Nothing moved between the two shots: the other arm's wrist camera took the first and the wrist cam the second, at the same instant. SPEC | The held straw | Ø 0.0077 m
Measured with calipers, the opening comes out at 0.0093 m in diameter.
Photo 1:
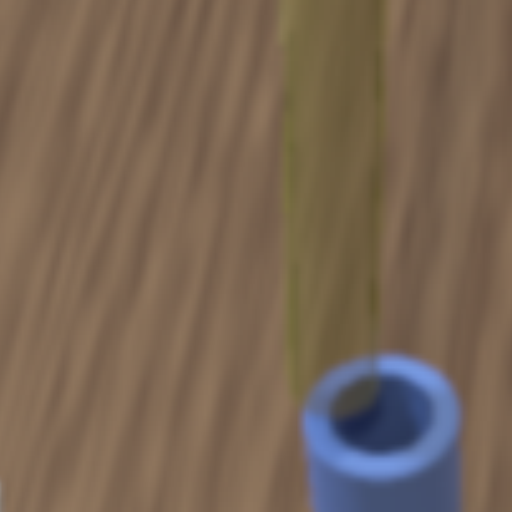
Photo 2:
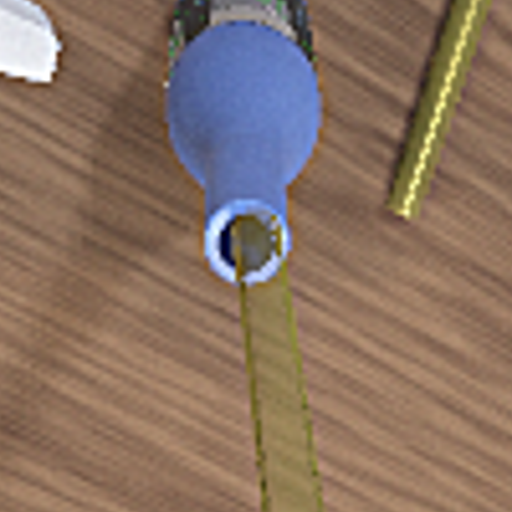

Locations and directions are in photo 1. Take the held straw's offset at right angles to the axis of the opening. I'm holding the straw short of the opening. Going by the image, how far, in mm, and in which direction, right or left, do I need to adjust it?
4.0 mm, right

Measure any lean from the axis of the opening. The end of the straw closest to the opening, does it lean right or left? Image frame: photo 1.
It leans left.

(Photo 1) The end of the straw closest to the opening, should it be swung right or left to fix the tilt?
It should be swung right.

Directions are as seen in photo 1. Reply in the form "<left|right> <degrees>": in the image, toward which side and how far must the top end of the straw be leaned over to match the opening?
left 3.6

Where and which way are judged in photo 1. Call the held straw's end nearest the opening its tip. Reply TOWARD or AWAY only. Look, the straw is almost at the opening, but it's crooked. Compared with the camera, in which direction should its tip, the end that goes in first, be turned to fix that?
AWAY

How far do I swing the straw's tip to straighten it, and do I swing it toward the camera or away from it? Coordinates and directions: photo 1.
4.2°, away from the camera

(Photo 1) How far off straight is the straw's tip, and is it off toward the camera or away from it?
4.2°, toward the camera
